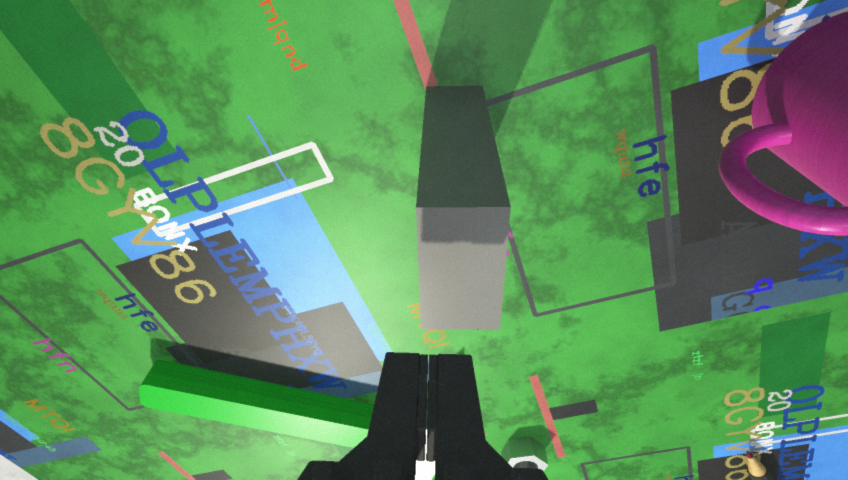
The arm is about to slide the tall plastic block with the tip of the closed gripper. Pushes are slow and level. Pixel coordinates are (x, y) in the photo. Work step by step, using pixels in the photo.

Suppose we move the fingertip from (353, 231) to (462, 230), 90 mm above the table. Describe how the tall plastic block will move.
Center of mass: (456, 187)
The push is 90 mm up, and the edge of the base is 14 mm past the center of mass.
Tipping takes table friction over about 0.2, and most tables have more.
Answer: It starts to tip over.
